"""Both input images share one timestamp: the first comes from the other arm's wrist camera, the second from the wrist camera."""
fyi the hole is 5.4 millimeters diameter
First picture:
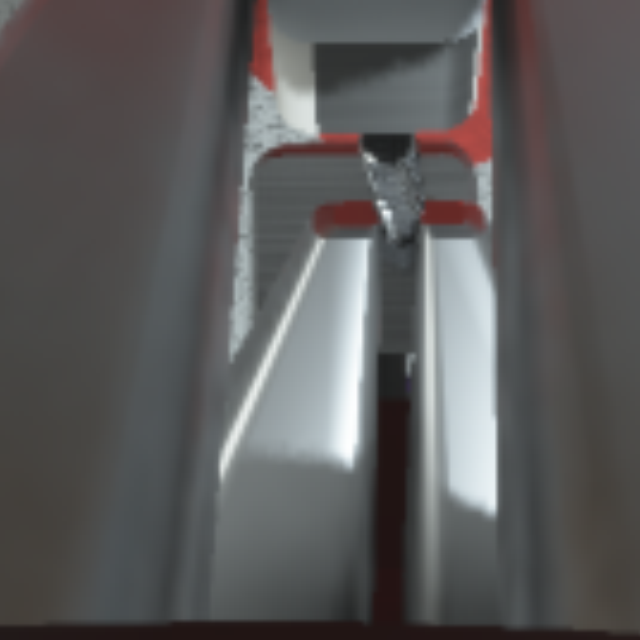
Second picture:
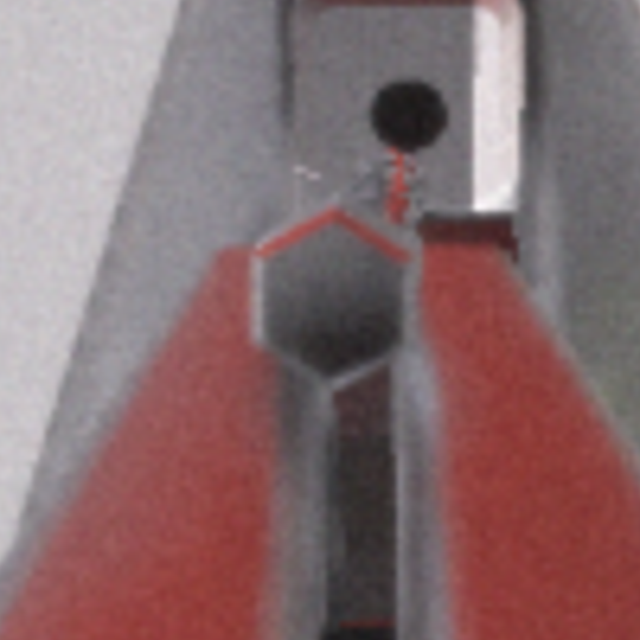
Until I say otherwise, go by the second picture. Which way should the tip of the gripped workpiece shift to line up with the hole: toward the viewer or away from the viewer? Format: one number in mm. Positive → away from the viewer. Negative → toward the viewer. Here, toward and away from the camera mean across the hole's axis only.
-0.6

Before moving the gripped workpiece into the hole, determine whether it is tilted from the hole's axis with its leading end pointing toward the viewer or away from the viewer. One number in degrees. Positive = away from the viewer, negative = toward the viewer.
16.9

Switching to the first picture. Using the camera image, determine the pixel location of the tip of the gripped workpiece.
[387, 137]

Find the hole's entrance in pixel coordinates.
[374, 61]

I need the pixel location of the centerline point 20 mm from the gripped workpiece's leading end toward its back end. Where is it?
[398, 200]

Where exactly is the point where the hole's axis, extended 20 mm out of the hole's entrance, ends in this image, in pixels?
[373, 197]

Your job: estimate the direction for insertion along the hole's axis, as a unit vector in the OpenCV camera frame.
[0.03, -0.62, -0.78]

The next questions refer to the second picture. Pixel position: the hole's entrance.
[408, 115]

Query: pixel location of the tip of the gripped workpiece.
[390, 188]

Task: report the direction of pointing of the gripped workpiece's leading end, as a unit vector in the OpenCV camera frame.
[0.03, -0.34, 0.94]

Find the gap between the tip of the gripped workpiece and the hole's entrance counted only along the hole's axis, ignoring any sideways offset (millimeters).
9.8

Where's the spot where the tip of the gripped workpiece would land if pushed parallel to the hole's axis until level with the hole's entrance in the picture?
[391, 123]

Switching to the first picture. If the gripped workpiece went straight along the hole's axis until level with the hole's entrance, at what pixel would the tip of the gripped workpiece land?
[388, 66]

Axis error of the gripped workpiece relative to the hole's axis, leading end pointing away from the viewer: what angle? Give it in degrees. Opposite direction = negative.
-17.1

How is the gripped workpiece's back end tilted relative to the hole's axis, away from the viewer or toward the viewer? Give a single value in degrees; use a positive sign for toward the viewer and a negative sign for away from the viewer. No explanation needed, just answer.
-17.1
